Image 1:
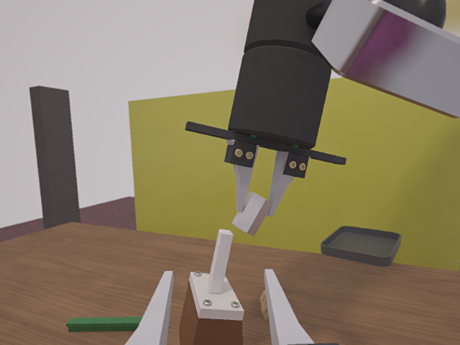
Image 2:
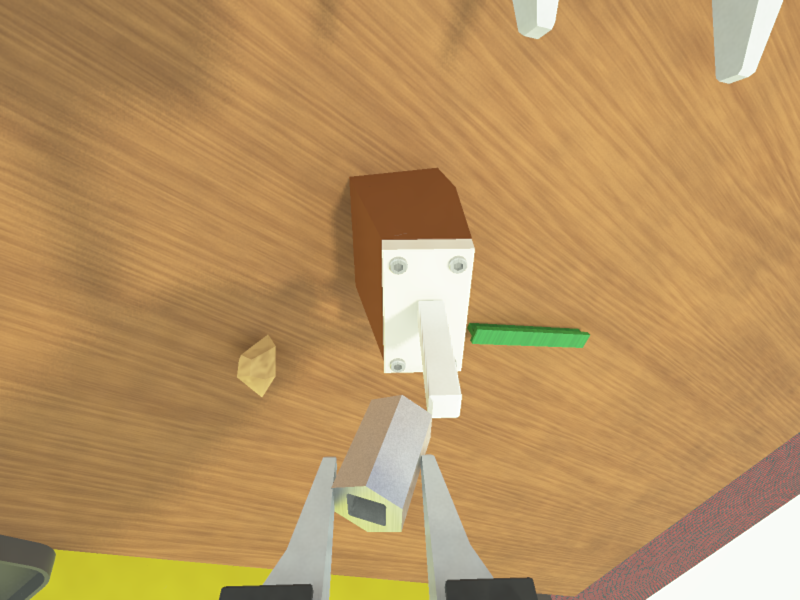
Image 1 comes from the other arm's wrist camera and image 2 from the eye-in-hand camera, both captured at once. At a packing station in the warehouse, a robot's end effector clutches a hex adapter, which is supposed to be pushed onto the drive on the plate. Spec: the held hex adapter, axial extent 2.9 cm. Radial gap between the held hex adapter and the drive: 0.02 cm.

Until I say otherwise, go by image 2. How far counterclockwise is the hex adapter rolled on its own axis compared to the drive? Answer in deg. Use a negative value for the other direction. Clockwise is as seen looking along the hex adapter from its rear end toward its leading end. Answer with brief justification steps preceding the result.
Across its leading end, its midline runs from (372, 410) to (431, 426)
Matched to the drive, that would run from (372, 411) to (431, 425)
So it's rolled about 1° clockwise
So: -1
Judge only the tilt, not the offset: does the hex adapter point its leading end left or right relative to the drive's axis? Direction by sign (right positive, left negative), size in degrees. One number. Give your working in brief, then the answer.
Leading end at (401, 418)
20 mm back along its center line: (378, 478)
If it were straight, that would be at (404, 480)
The difference has a component of 25.9 px left
At about 3.95 px/mm, that's 25.9 / 3.95 = 6.6 mm
Its rear end leans asin(6.6 / 20) = 19° that way, so its leading end points right
So: 19
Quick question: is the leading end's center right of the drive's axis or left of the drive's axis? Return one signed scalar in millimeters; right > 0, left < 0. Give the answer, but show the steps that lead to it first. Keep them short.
Leading end at (401, 418), drive at (444, 409)
Gap along the axis ≈ 3.0 mm
Pushed straight on, it lands at (401, 410)
Its miss has a component of 43.7 px left
Scale that way ≈ 3.45 px/mm
Offset = 43.7 / 3.45 = 12.7 mm
So: -12.7
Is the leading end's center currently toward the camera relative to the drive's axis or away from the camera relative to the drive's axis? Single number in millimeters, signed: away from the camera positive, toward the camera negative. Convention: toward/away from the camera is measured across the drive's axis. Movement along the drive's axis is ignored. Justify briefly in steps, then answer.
Image 2: leading end at (401, 418), drive at (444, 409)
Image 1: leading end at (242, 229), drive at (226, 231)
Let g be the gap along the axis, d the offset away from image 2's camera, and s the offset to the right in image 2
s ≈ -12.7 mm
In image 2 it looks 0.8 mm out along the axis: 0.76 g + 0.65 d + 0.04 s = 0.8
In image 1 it looks 3.7 mm out along the axis: 0.97 g + 0.22 d - 0.09 s = 3.7
Solving: g = 3.0 mm, d = -1.5 mm
So: -1.5
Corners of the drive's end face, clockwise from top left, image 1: (220, 229), (229, 230), (232, 233), (222, 231)
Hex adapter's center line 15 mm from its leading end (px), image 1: (252, 212)
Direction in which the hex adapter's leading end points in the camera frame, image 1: [-0.50, 0.87, -0.05]
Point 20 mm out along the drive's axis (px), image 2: (453, 469)
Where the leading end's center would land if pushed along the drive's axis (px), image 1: (242, 233)
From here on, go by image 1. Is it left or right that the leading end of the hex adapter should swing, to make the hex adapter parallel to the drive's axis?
Right
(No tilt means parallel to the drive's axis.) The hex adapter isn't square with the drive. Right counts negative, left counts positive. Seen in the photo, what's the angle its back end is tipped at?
-18°
